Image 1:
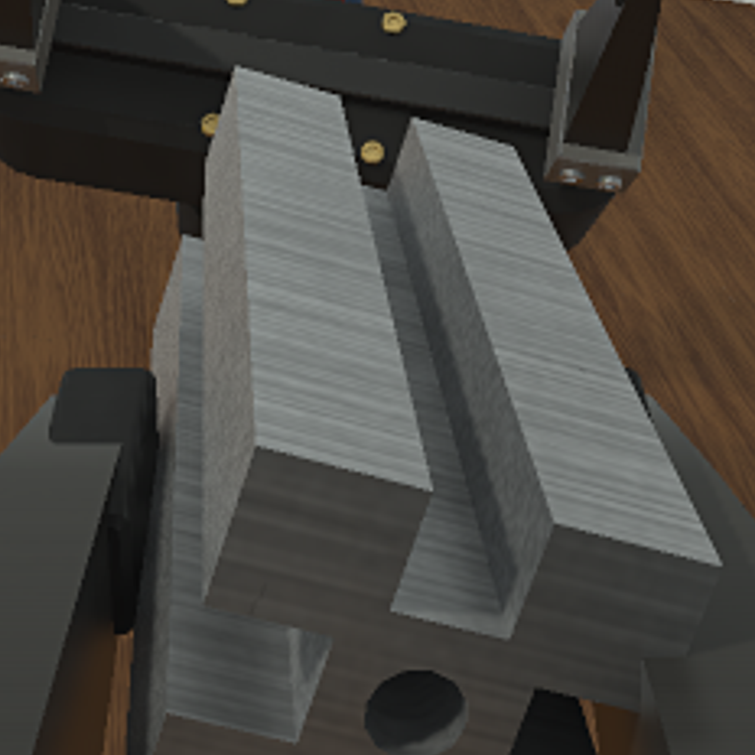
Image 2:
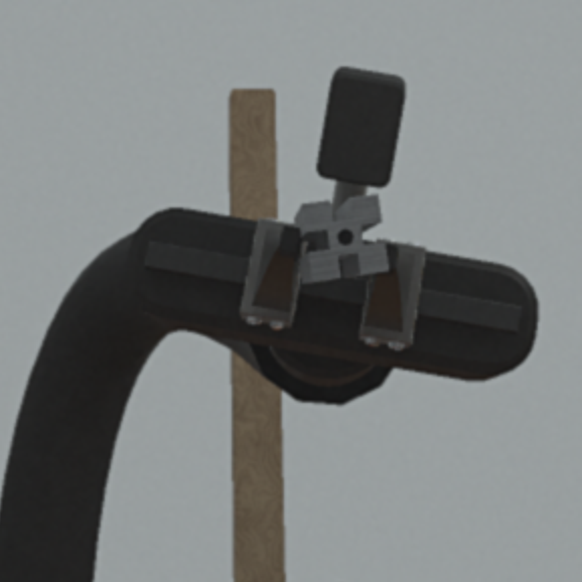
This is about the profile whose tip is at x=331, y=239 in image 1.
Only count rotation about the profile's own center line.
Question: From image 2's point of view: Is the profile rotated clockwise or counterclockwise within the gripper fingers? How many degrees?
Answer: 18° counterclockwise
